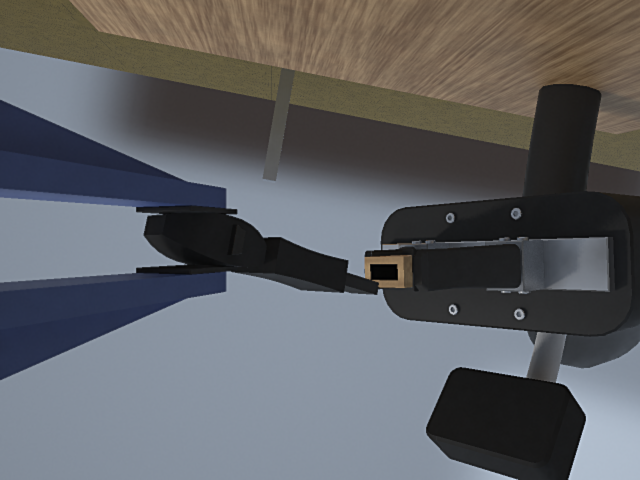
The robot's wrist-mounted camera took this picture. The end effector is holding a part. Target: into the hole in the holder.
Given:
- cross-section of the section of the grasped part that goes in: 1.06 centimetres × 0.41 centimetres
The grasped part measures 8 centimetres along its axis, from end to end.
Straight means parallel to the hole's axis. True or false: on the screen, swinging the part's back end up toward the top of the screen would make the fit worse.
True
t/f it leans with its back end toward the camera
true
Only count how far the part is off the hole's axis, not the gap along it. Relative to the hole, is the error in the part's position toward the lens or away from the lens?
Toward the lens
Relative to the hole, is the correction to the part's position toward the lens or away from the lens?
Away from the lens
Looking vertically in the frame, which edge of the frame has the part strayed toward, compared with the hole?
The bottom edge
